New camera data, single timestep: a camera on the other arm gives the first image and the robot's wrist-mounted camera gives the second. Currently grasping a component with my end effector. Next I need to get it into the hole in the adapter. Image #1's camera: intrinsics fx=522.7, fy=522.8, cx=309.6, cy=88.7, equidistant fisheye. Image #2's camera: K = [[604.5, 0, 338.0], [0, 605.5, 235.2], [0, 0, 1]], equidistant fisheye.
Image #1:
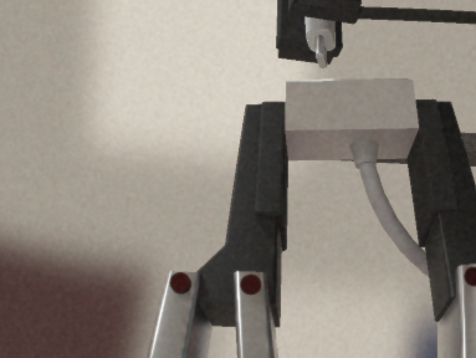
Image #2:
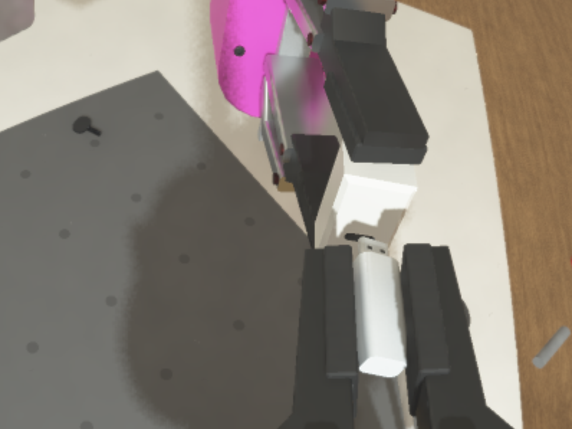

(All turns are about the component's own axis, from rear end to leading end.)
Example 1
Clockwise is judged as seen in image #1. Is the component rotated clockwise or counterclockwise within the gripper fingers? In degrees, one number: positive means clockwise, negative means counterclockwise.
-25
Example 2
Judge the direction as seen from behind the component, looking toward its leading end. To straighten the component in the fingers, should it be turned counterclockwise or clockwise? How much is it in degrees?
25° counterclockwise
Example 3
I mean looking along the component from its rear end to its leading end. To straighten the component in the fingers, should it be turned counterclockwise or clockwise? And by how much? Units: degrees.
25° counterclockwise
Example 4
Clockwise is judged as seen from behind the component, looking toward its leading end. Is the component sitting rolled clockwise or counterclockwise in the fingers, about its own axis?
Clockwise
